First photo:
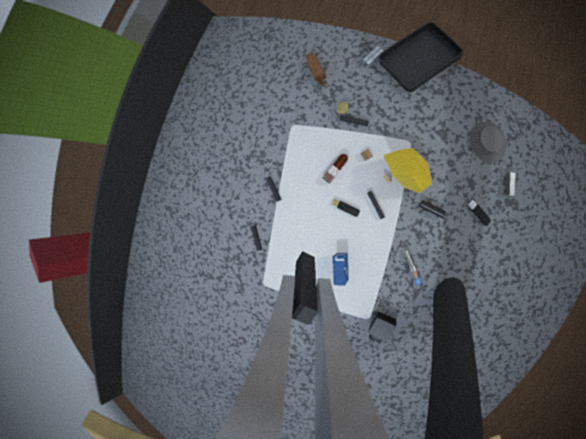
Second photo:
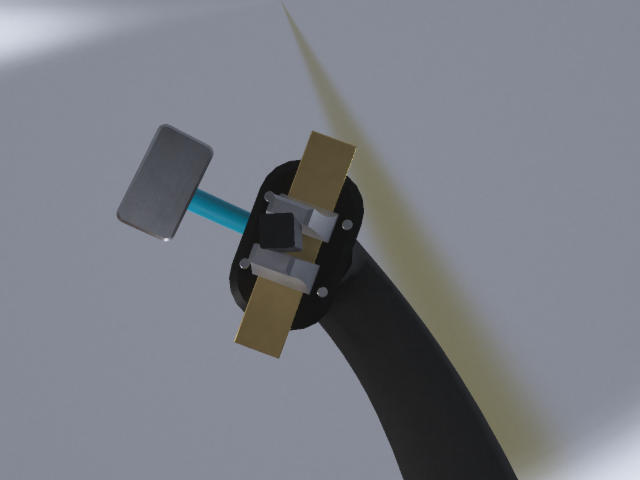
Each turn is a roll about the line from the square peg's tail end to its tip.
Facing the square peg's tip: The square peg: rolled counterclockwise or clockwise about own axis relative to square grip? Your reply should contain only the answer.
Counterclockwise
